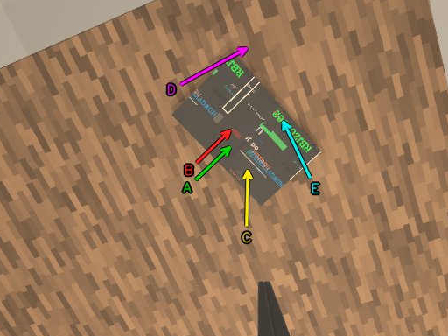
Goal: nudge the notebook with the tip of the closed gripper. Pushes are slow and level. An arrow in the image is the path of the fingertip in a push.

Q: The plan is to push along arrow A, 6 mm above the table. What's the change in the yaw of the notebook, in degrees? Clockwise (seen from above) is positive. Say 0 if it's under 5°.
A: 0
